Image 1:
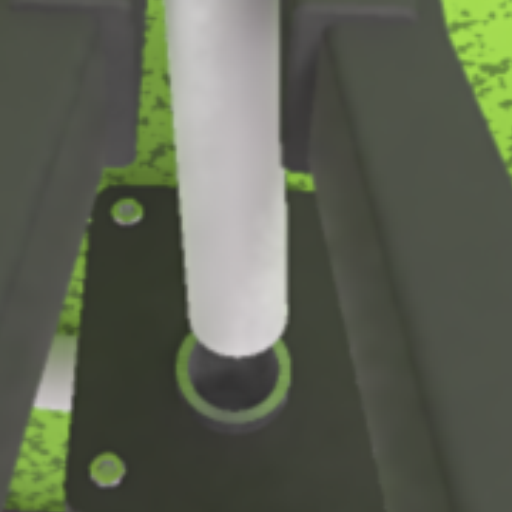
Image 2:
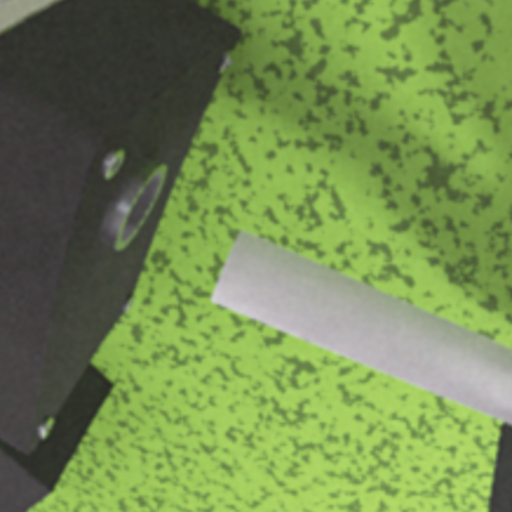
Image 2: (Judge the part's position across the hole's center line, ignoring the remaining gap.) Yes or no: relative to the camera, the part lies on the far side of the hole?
No
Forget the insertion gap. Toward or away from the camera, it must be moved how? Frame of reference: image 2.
Away from the camera
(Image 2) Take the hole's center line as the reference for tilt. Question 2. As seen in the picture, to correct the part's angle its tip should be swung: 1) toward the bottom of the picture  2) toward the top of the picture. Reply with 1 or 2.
2
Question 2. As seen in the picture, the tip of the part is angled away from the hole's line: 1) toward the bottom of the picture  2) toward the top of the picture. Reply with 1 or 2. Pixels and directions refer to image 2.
1
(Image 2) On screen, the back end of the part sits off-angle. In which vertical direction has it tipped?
Up
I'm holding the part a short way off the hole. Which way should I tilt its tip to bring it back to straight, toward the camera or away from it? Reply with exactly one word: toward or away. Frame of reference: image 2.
away
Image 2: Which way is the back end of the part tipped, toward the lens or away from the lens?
Away from the lens
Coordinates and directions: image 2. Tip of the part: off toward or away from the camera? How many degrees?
Toward, 2°
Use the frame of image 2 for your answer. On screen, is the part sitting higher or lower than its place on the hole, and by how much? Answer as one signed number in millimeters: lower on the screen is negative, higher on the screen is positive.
-1.1 mm
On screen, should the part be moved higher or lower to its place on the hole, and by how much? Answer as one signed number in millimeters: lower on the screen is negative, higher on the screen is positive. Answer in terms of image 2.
+1.1 mm
